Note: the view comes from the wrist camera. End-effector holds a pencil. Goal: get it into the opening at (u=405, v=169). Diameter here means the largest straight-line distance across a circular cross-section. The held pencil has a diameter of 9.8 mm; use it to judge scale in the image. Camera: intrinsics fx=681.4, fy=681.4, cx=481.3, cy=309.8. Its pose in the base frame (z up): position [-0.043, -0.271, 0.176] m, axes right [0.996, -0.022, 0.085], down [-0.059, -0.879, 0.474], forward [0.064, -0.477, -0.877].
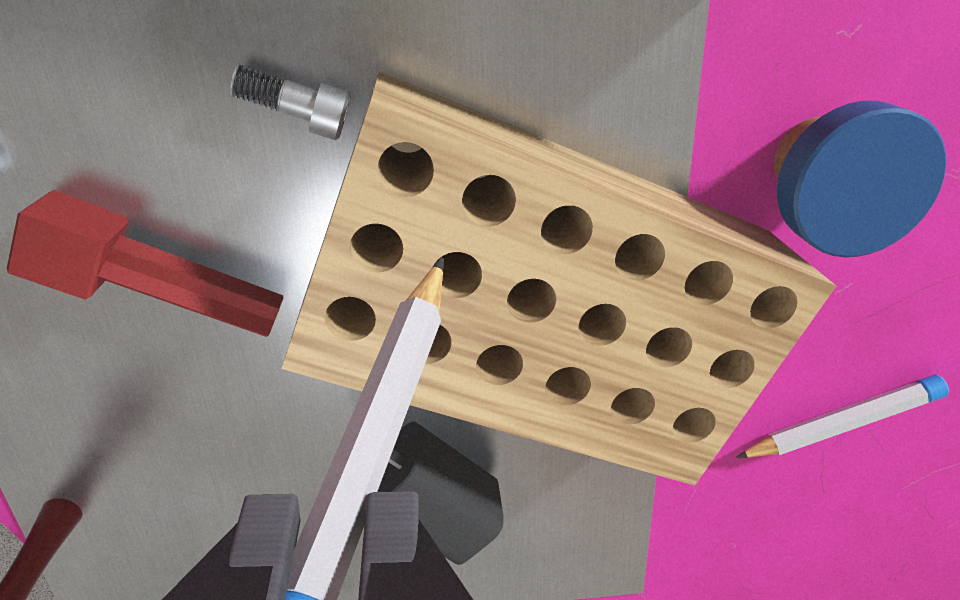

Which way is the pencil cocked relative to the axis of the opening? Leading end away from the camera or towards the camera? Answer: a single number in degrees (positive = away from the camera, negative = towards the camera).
-24
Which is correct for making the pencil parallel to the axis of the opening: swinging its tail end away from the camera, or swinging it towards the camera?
Towards
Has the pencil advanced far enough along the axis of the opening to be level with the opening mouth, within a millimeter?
No
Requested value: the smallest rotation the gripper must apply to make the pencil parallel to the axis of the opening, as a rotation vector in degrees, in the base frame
[-22, 20, 0]
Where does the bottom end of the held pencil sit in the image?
(441,259)
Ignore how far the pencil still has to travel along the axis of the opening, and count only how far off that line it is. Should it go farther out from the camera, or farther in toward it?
Farther in toward the camera, 13 mm.
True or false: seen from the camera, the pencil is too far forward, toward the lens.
False
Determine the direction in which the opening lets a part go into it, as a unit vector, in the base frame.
[0.00, 0.00, -1.00]
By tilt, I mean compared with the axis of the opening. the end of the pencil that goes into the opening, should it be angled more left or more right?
left
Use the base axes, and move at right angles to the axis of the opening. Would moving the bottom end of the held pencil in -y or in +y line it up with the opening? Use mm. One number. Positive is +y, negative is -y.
13
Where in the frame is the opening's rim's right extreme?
(433,169)
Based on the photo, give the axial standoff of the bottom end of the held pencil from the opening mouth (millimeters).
28 mm
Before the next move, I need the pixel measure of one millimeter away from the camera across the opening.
3.8
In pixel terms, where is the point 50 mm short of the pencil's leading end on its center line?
(367,445)
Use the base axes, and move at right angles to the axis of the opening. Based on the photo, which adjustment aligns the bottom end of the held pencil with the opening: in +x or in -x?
-x
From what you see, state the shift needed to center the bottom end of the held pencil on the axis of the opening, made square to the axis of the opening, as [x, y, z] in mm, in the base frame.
[-7.8, 13.5, 0.0]
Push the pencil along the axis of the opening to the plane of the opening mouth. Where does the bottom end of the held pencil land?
(438,217)
